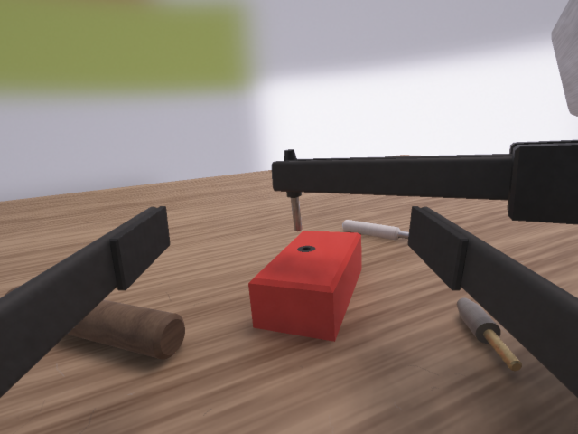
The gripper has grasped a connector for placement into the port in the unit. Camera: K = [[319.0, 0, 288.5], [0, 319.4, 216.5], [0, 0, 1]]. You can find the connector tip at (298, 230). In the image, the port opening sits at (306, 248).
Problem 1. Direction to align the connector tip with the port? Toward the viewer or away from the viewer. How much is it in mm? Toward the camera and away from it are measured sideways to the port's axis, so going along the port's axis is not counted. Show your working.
Lower end at (298, 230), port at (306, 248)
Gap along the axis ≈ 12.0 mm
Pushed straight in, it lands at (299, 253)
Its miss has a component of 4.1 px toward the viewer
Scale that way ≈ 0.7 px/mm
Offset = 4.1 / 0.7 = 5.9 mm
Final answer: away, 5.9 mm

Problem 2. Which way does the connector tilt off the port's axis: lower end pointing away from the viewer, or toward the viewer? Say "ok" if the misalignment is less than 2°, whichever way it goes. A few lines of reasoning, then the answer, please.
If it were straight, the connector would be seen about 73° from end-on
It's seen about 68° from end-on
Its back end leans 73 - 68 = 5° toward the viewer, so its lower end points away from the viewer
Final answer: away

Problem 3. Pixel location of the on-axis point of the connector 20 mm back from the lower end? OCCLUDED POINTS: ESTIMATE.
(293, 191)

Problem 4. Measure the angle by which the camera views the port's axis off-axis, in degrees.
70°

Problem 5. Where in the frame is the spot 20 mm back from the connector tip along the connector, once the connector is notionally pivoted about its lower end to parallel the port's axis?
(295, 190)

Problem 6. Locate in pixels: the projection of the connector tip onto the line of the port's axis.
(305, 226)
